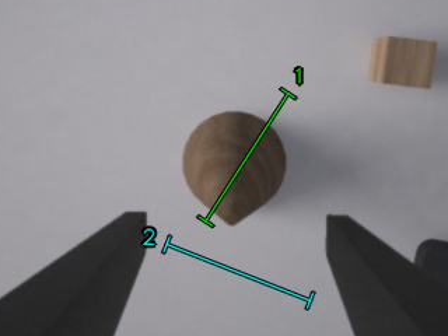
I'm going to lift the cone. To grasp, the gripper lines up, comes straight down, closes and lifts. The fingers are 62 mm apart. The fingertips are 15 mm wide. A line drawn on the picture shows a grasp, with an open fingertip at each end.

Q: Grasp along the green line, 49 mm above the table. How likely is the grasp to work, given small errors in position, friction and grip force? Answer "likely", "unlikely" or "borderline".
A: likely
